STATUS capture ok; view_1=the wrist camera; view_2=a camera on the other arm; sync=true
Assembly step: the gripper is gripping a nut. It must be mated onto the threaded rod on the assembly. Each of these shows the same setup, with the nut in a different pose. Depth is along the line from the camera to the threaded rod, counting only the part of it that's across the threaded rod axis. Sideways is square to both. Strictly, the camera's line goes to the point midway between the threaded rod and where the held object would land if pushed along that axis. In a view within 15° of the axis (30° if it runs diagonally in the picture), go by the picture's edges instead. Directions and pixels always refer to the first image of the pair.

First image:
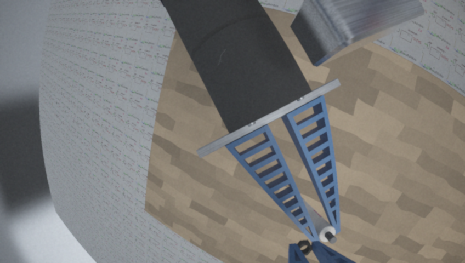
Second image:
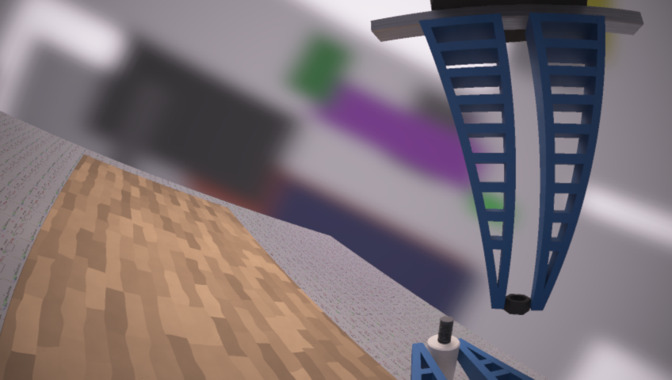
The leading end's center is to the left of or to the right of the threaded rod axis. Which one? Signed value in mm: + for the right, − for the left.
-19
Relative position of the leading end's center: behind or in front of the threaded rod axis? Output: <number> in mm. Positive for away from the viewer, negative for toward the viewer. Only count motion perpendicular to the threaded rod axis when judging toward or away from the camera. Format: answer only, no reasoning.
-20
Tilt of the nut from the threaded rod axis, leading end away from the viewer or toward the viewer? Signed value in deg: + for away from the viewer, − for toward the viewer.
-1.8
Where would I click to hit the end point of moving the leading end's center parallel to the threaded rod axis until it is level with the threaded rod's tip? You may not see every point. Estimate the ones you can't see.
(299, 240)
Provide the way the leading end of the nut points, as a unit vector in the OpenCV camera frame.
[0.02, -0.04, 1.00]

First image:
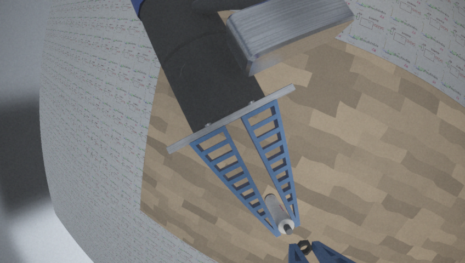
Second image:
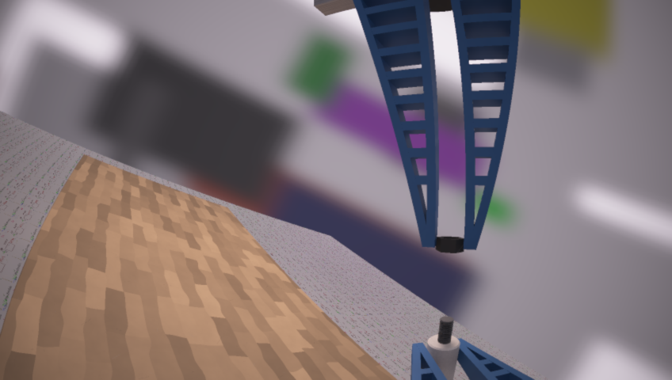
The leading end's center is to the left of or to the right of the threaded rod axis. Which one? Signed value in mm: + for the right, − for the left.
3
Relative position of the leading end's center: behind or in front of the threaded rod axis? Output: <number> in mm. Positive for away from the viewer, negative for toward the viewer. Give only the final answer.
-2
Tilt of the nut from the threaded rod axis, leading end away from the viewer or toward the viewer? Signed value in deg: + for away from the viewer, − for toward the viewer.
-3.7
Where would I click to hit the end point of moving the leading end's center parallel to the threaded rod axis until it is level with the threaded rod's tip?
(291, 227)
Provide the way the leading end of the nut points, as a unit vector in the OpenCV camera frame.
[0.01, -0.05, 1.00]

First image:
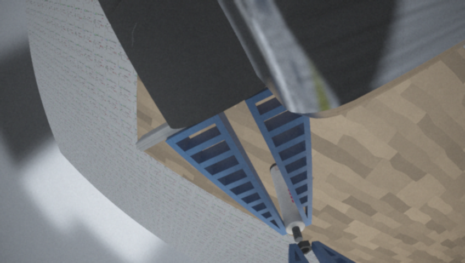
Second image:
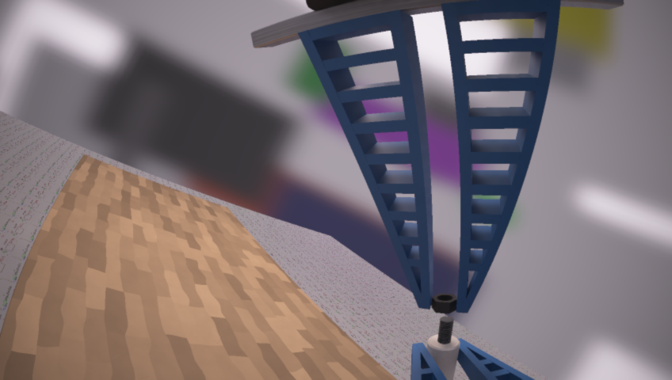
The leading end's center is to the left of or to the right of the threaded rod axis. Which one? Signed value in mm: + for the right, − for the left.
1
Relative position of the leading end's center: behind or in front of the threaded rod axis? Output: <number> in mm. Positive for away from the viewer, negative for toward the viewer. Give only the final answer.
1
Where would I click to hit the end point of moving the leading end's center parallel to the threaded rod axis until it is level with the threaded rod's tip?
(301, 240)
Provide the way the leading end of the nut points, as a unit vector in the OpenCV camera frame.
[-0.03, -0.36, 0.93]

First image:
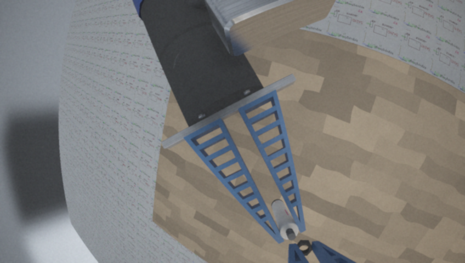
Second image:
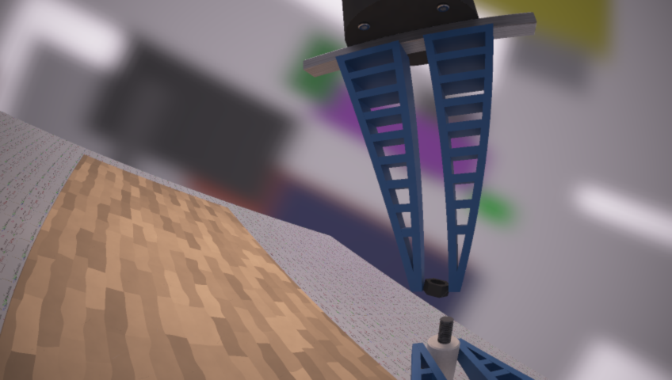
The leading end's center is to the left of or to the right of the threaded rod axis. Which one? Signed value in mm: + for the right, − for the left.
4
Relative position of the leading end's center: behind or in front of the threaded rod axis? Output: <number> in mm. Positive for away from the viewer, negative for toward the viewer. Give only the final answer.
6
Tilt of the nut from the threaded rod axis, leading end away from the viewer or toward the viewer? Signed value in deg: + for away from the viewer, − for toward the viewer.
-0.1
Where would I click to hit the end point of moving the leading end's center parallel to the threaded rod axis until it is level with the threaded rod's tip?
(300, 240)
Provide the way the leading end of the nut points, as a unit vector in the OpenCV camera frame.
[0.25, 0.03, 0.97]

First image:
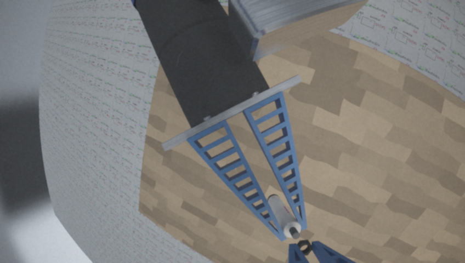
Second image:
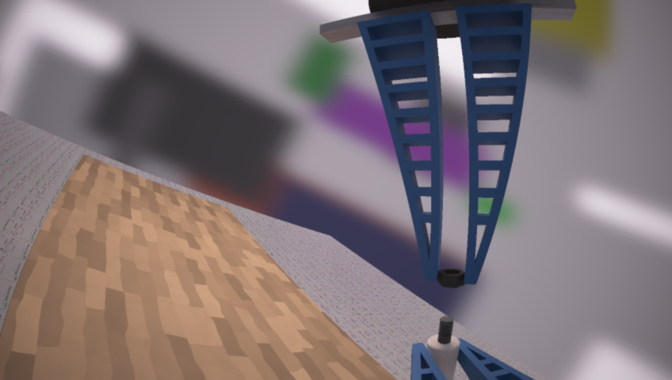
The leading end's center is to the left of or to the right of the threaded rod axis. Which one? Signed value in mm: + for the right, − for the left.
0
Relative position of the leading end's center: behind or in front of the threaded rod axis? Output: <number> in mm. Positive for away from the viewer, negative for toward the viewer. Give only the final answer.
0
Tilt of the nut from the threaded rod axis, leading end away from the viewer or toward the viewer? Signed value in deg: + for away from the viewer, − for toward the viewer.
0.0
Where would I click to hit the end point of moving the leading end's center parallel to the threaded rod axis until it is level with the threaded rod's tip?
(296, 236)
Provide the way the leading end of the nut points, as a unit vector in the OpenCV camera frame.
[0.01, 0.03, 1.00]

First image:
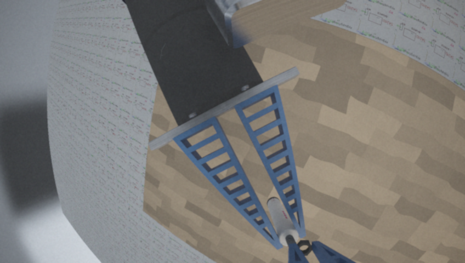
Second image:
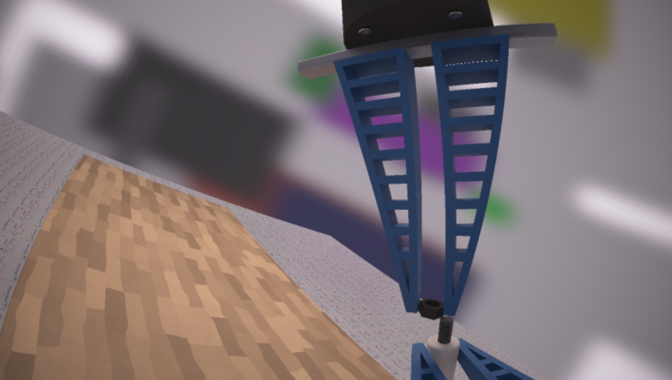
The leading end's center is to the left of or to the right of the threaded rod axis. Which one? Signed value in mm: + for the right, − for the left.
6
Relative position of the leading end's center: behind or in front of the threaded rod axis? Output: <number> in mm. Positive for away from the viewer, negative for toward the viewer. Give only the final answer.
4
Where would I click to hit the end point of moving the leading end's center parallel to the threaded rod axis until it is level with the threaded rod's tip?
(303, 245)
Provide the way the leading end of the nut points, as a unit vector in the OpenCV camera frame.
[0.19, 0.02, 0.98]
